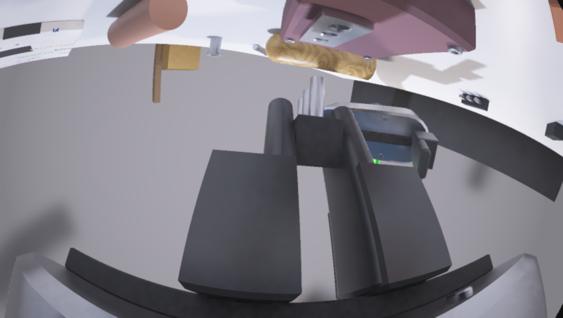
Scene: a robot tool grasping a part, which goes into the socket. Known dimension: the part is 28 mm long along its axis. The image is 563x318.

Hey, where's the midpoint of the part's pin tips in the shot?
(309, 91)

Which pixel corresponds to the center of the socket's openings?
(329, 35)

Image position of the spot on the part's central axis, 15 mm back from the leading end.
(307, 130)

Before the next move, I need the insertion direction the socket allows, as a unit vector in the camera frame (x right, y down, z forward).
[0.12, -0.93, -0.36]

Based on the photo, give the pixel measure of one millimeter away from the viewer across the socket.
0.6

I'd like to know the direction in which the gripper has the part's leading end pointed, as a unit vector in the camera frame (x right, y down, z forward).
[0.08, -1.00, 0.01]

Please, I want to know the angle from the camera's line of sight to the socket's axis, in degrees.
74

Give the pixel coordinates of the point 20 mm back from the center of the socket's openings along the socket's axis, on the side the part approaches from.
(323, 82)

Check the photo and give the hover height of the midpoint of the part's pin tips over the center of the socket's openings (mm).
24.4

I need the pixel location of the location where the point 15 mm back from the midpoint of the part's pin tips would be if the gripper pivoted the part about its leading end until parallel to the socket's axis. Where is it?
(303, 129)

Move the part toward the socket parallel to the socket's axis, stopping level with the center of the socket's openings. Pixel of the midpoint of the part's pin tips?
(317, 29)

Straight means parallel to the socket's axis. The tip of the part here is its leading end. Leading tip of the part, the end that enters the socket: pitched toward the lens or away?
Away

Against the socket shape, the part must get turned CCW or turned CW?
CW

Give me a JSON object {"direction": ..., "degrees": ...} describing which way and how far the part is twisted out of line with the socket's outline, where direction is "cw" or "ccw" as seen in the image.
{"direction": "ccw", "degrees": 3}

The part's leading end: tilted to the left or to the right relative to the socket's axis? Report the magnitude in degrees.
6 degrees left

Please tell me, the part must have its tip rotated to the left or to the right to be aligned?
To the right.

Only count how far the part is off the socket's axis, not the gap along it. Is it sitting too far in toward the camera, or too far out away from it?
Too far in toward the camera

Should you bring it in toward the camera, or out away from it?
Out away from it

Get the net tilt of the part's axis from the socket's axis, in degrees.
22
